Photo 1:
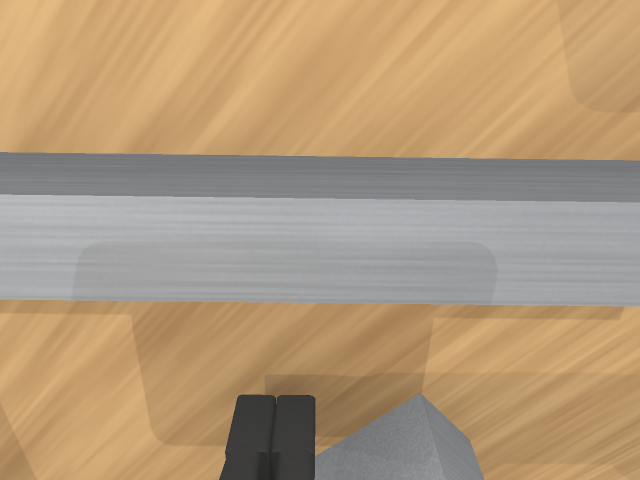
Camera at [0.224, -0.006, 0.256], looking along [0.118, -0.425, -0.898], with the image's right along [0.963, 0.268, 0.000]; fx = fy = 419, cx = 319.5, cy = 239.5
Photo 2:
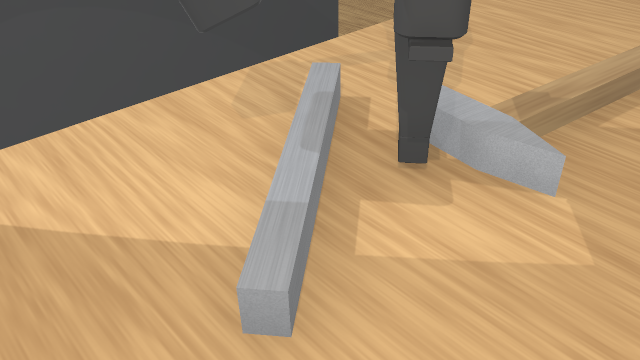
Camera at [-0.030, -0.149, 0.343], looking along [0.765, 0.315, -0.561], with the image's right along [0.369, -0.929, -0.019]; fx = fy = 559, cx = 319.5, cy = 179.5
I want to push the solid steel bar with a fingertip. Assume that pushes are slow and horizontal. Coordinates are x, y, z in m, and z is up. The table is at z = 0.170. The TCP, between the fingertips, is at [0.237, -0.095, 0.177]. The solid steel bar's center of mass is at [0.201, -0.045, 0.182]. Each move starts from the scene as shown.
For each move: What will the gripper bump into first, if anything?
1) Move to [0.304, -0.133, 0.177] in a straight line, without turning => The hammer
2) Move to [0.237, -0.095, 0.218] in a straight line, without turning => Nothing
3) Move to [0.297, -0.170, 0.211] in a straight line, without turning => The hammer
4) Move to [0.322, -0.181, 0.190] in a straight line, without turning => The hammer
